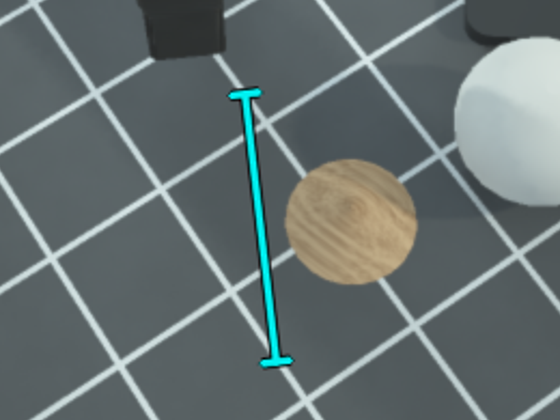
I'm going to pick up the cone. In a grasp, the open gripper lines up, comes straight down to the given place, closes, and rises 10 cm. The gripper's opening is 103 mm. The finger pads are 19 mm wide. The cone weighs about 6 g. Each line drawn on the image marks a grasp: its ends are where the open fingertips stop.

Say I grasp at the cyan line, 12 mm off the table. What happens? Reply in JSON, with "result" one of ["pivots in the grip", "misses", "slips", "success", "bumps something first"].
{"result": "misses"}
